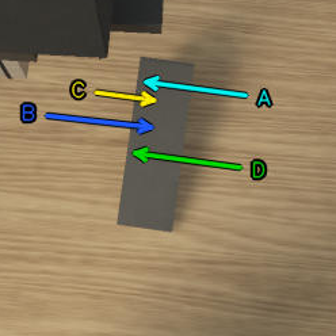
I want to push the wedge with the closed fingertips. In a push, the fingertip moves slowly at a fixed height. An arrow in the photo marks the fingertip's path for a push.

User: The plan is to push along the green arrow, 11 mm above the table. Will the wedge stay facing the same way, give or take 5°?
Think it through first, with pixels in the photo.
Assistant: The push goes from (239, 167) to (135, 153).
In the photo, it goes mostly left.
The center of mass is at (159, 126).
The push's line passes below the center of mass.
Pushing left, below the center of mass, turns it clockwise.
Answer: No.
